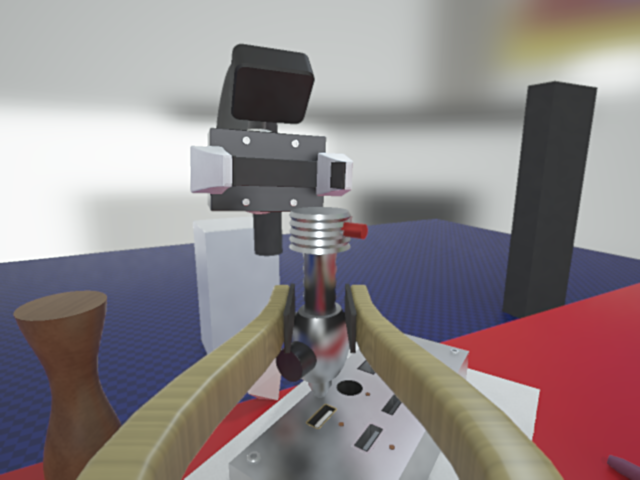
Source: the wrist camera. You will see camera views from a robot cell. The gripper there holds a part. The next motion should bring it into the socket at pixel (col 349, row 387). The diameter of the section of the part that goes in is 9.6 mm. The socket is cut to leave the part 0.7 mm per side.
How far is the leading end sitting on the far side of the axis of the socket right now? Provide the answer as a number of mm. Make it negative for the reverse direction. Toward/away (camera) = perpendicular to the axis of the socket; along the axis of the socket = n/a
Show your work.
Leading end at (319, 394), socket at (349, 387)
Gap along the axis ≈ 0.1 mm
Pushed straight in, it lands at (319, 394)
Its miss has a component of 8.1 px closer to the camera
Scale that way ≈ 1.52 px/mm
Offset = 8.1 / 1.52 = 5.3 mm
So: -5.3
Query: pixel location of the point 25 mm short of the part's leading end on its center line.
(319, 336)
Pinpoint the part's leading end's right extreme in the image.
(325, 394)
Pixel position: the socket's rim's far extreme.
(349, 379)
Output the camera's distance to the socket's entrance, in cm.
16.5 cm
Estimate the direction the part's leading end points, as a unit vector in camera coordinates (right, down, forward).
[0.00, 0.98, 0.22]
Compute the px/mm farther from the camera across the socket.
1.5
